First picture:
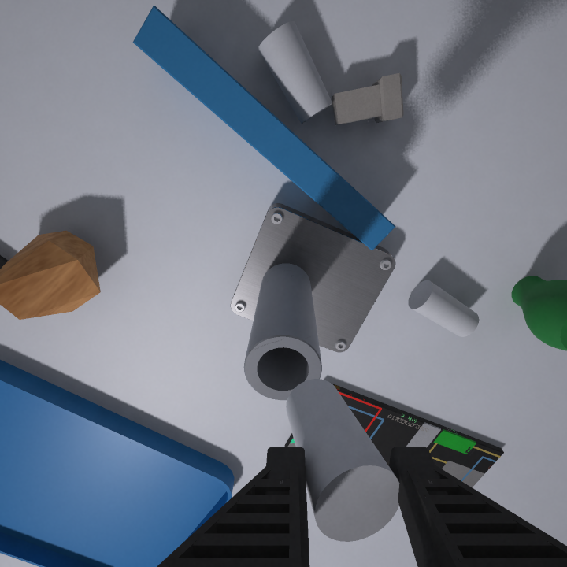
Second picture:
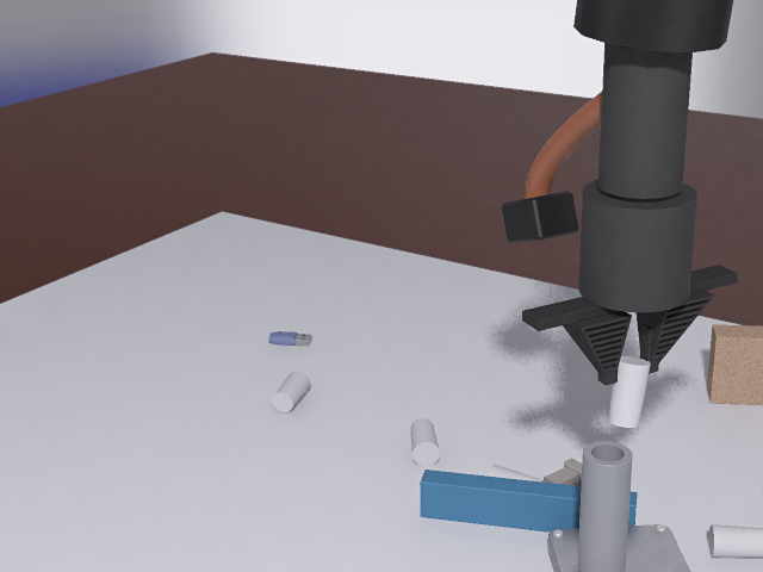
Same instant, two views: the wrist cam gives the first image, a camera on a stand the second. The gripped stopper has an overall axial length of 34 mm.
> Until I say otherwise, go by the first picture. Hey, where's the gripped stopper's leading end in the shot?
(313, 403)
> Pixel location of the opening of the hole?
(282, 369)
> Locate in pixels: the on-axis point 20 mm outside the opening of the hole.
(281, 413)
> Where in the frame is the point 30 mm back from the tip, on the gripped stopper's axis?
(351, 487)
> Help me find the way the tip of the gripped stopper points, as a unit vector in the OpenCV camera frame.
[-0.21, -0.24, 0.95]
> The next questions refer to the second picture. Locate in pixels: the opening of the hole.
(607, 453)
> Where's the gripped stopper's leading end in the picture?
(623, 422)
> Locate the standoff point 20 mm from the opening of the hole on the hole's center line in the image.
(609, 419)
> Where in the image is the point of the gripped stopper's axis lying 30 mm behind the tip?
(631, 368)
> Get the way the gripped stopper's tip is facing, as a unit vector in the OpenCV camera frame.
[-0.11, 0.98, 0.19]
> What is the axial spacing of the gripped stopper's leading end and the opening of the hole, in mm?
15.9 mm
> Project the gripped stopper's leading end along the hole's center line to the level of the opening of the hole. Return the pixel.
(622, 449)
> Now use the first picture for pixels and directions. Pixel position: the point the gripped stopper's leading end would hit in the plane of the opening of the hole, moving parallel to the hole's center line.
(310, 370)
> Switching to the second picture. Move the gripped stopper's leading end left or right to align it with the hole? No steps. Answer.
left
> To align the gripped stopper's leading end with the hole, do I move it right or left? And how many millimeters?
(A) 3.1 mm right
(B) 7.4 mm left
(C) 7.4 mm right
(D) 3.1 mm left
B
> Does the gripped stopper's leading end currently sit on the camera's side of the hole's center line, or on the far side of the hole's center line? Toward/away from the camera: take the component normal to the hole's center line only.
far side
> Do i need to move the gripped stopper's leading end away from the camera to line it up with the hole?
no
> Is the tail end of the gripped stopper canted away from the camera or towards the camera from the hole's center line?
away
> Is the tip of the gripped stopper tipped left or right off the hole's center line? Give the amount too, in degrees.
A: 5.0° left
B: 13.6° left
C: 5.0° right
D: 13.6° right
A
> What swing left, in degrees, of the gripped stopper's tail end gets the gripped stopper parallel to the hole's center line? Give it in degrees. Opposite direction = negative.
5.0
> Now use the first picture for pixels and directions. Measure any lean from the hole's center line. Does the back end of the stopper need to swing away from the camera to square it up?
Yes
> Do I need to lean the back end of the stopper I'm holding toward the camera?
No.
